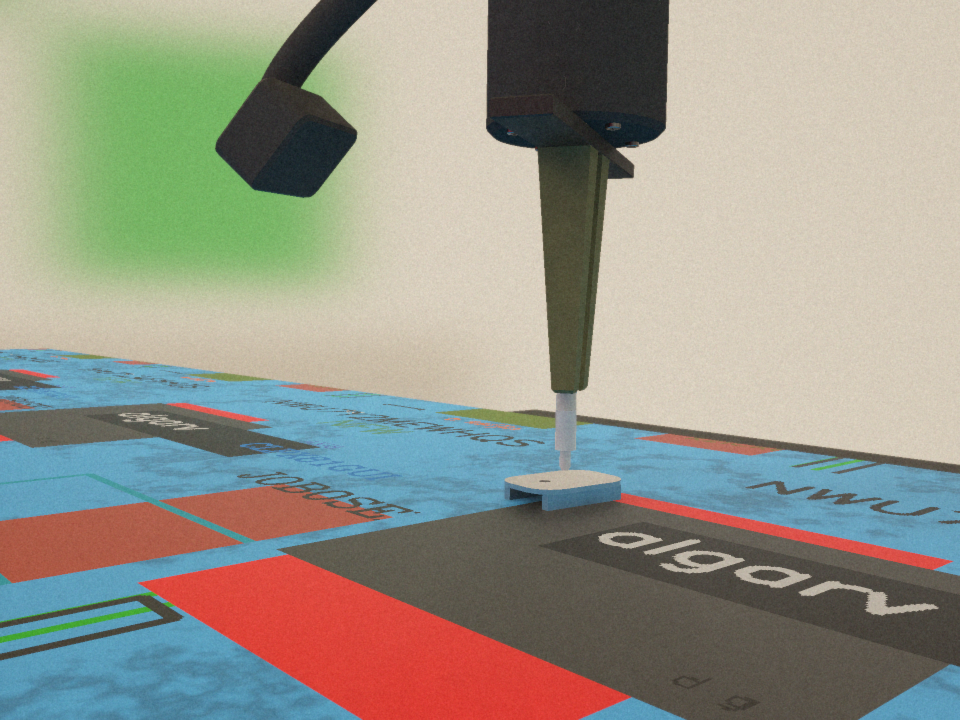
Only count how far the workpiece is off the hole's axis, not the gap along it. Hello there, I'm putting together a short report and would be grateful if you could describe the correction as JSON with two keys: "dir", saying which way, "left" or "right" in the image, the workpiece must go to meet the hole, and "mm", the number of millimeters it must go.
{"dir": "left", "mm": 7.0}
